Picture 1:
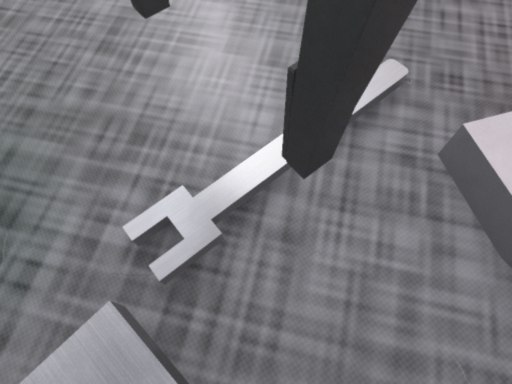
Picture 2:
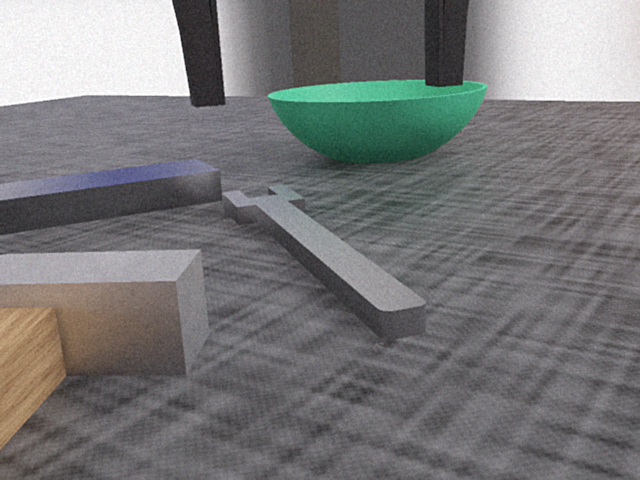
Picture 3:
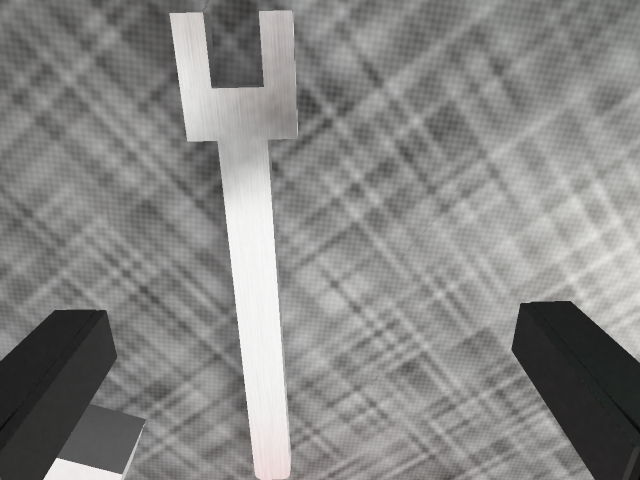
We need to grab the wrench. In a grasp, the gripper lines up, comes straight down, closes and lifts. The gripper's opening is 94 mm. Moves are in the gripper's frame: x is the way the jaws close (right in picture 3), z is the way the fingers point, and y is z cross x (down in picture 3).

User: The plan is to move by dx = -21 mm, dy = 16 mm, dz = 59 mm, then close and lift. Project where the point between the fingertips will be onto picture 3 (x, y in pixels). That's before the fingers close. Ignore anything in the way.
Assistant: (256, 272)

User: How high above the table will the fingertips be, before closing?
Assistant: 2 mm

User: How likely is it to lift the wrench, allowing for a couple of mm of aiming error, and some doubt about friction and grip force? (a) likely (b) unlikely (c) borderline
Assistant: a
